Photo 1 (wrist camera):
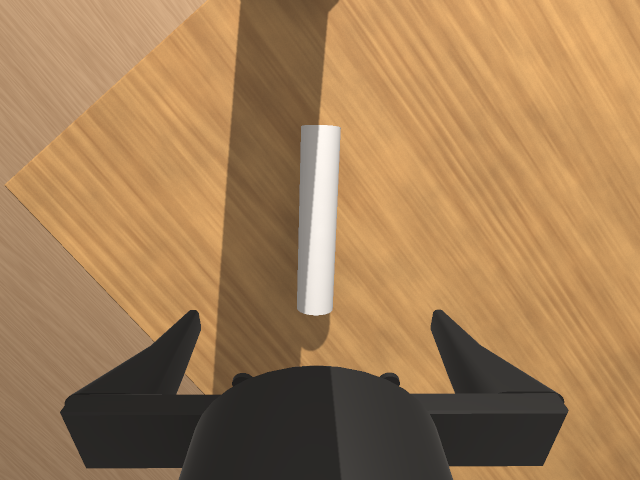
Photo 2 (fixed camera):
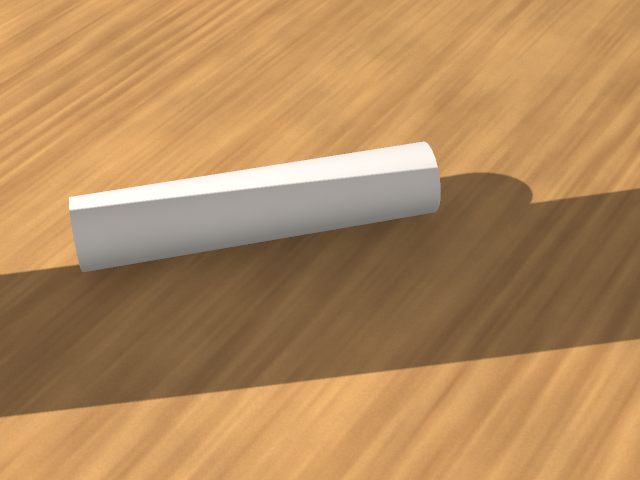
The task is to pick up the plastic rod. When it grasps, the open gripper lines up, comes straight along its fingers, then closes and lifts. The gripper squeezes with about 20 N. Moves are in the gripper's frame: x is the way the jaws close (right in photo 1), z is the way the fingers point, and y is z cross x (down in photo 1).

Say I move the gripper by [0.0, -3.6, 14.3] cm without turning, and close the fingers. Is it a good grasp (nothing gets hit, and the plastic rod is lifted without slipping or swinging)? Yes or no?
No
